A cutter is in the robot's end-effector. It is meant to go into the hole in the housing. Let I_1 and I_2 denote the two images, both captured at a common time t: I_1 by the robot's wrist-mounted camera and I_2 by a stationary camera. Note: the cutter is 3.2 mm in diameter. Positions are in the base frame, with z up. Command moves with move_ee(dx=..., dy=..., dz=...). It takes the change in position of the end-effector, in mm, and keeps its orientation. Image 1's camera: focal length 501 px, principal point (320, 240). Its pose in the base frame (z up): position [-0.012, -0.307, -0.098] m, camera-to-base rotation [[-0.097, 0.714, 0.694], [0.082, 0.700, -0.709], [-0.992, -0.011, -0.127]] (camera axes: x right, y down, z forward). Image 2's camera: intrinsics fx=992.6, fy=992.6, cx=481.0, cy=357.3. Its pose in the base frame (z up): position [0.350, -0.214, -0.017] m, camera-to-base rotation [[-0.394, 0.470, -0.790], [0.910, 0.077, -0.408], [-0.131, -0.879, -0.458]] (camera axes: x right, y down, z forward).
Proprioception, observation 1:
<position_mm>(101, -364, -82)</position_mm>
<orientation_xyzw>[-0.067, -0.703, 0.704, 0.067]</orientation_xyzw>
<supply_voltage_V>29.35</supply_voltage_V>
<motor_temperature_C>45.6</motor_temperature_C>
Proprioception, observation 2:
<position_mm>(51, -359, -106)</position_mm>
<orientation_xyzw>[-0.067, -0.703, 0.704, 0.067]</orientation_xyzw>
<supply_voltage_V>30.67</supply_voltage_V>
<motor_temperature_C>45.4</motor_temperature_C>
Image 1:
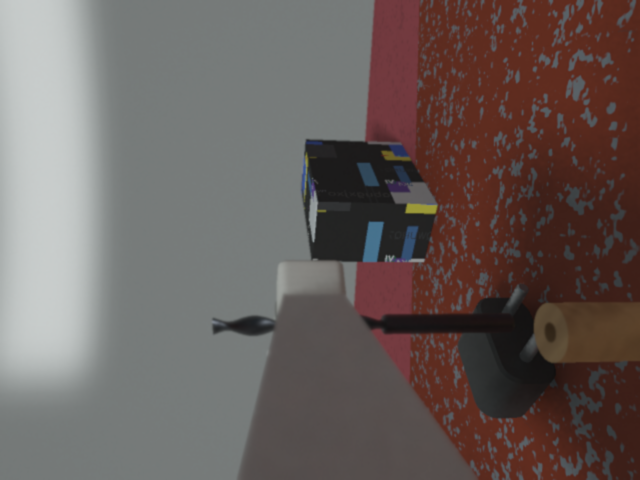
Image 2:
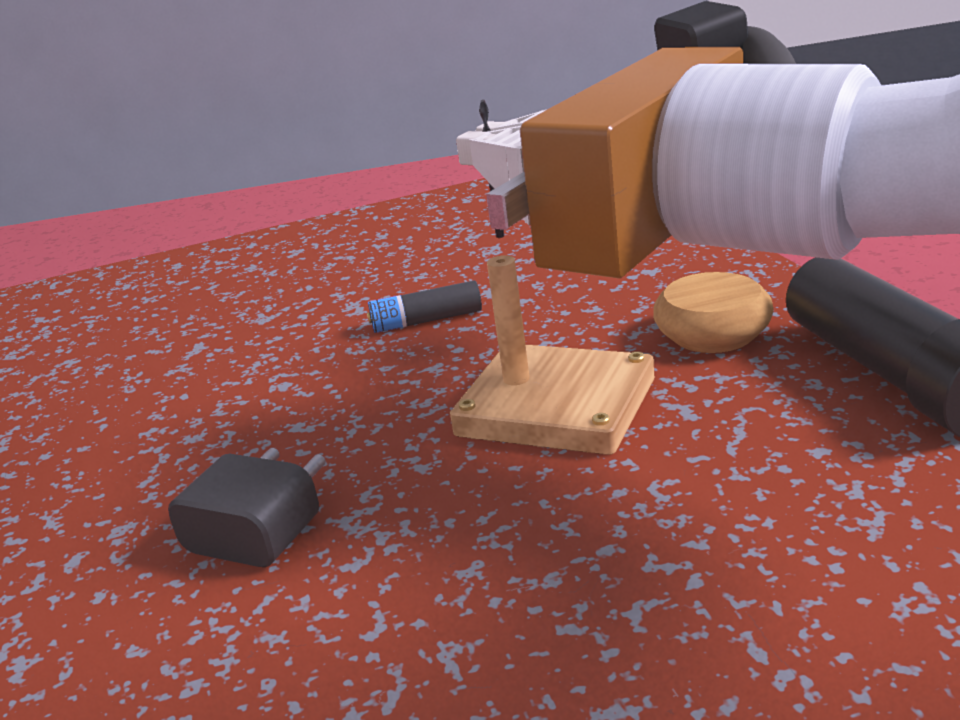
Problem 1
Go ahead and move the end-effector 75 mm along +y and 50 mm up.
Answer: move_ee(dx=0, dy=75, dz=50)
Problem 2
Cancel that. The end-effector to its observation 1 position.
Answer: move_ee(dx=50, dy=-5, dz=24)
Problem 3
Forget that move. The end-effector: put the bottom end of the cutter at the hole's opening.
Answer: move_ee(dx=3, dy=0, dz=-8)
